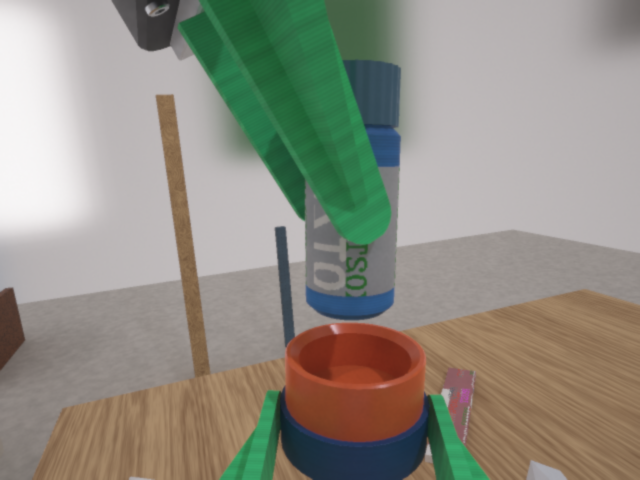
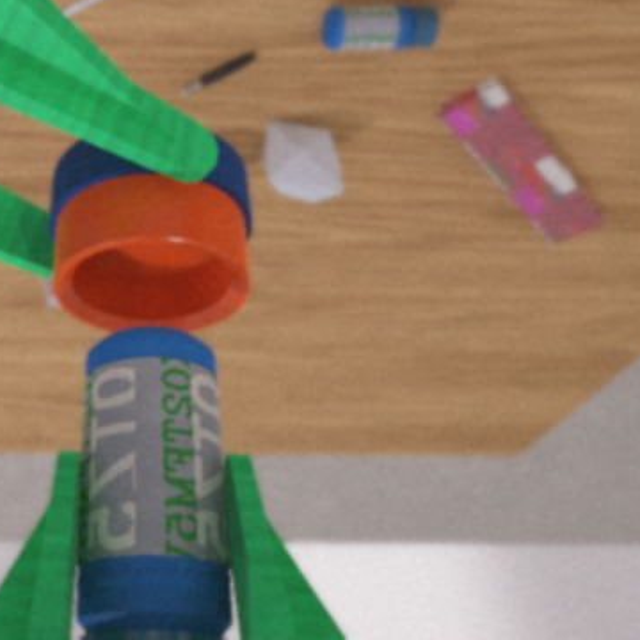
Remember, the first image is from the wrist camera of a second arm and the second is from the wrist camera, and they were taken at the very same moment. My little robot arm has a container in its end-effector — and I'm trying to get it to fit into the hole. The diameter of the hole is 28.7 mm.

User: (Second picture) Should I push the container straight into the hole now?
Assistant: Yes. It's lined up and straight, so push it straight in.

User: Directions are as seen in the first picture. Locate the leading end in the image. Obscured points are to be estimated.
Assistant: [349, 306]

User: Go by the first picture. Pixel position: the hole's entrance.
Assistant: [354, 349]

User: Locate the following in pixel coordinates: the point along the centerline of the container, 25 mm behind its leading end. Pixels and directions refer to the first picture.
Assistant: [351, 205]

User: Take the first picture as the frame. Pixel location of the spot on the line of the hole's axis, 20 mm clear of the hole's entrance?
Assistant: [356, 274]

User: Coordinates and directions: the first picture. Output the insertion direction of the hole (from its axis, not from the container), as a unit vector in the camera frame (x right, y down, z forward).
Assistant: [-0.01, 0.98, 0.21]

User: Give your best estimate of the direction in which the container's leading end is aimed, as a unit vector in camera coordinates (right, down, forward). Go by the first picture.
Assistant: [0.00, 0.98, 0.21]

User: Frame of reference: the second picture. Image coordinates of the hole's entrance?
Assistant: [150, 293]

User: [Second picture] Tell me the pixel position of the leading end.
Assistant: [150, 349]

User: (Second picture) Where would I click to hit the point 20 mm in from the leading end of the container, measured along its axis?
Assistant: [151, 469]

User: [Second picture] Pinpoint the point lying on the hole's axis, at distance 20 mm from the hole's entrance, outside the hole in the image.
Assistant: [151, 399]

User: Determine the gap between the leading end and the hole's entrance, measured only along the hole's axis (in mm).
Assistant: 12

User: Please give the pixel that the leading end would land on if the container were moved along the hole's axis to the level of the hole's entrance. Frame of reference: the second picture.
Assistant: [149, 288]

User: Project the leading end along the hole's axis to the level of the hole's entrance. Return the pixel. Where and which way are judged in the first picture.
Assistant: [348, 351]
